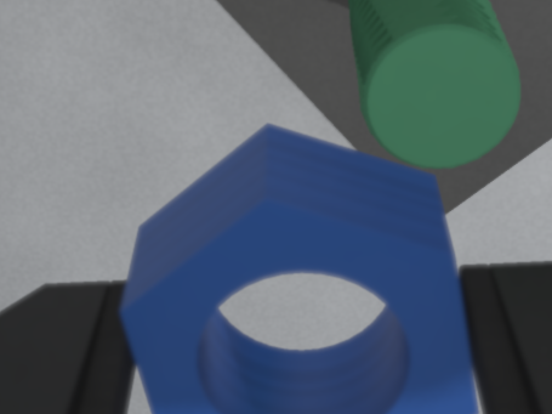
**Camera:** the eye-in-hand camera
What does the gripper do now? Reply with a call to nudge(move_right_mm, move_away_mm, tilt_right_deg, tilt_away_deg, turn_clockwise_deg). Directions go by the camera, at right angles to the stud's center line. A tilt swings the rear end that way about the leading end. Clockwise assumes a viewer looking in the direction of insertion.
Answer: nudge(15.0, -6.4, 0, 0, 0)
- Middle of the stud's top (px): [442, 100]
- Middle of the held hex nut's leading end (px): [301, 272]
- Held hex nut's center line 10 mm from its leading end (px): [302, 337]
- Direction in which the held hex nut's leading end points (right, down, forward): [0.02, -0.47, 0.88]
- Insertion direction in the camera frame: [0.03, -0.48, 0.88]
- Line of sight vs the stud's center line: 25°
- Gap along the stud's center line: 17.9 mm
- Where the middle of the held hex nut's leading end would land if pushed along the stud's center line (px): [299, 178]
